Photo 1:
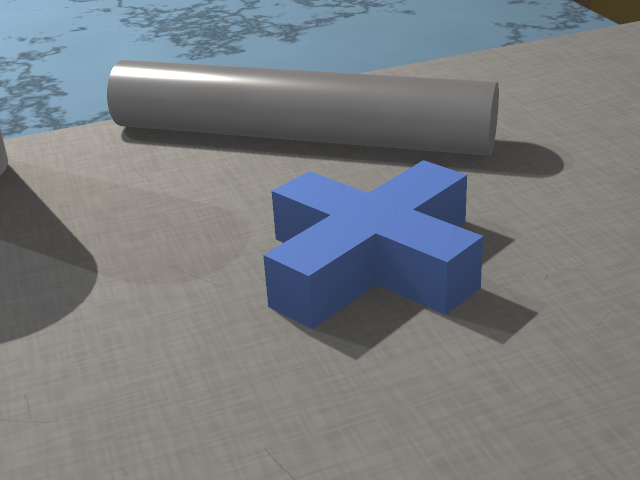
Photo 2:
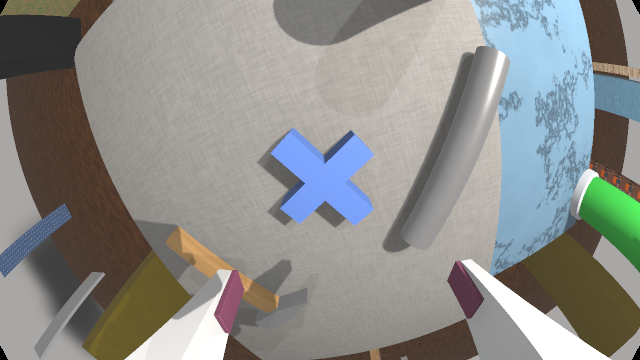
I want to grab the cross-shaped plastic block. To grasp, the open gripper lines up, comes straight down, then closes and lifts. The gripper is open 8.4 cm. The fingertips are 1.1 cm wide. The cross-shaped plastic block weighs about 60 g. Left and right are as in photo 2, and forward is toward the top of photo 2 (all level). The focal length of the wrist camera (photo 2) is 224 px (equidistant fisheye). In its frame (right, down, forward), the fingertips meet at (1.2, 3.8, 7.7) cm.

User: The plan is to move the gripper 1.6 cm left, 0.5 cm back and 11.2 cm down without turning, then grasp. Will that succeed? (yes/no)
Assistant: yes

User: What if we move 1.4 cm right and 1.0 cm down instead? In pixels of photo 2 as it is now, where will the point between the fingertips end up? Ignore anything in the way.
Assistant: (381, 263)

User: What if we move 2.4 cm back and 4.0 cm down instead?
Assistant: (340, 257)

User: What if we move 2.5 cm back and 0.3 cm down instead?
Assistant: (345, 312)

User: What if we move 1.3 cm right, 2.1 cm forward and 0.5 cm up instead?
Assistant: (401, 248)

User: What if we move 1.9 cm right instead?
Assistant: (401, 278)

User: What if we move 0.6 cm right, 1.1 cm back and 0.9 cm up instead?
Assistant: (365, 315)

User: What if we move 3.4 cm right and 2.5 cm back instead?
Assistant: (417, 310)
